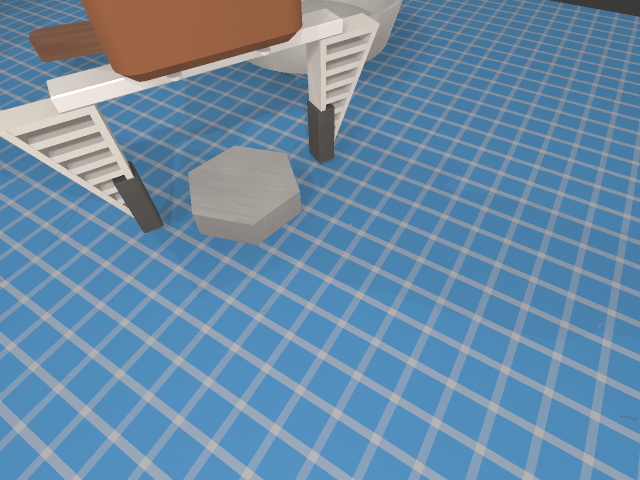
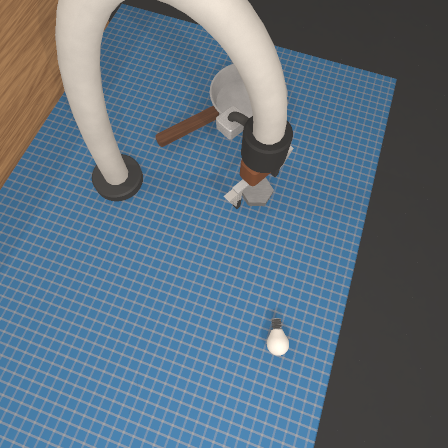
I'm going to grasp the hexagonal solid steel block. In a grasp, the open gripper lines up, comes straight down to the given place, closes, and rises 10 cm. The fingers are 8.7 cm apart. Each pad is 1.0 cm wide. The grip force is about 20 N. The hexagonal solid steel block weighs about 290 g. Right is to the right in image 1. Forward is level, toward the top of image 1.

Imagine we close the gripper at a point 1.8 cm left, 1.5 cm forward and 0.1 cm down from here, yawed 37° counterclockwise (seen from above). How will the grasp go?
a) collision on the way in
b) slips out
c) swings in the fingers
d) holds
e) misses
b
